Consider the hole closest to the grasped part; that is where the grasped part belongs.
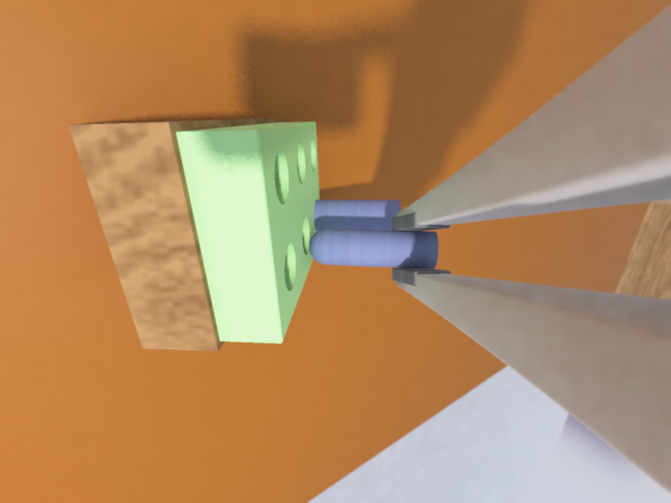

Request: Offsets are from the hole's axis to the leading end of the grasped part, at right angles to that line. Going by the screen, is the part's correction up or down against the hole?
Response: The correction is up on the screen.
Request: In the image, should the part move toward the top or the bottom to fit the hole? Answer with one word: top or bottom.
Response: top
